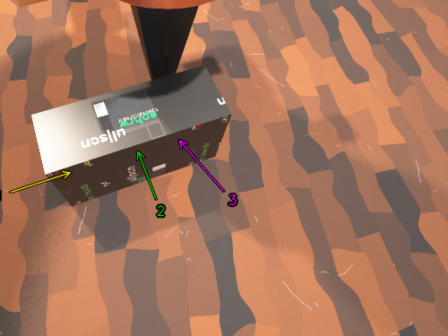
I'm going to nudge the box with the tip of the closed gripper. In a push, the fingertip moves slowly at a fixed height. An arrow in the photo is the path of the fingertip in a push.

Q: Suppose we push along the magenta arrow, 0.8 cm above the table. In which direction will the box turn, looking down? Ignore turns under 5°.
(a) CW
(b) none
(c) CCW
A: c
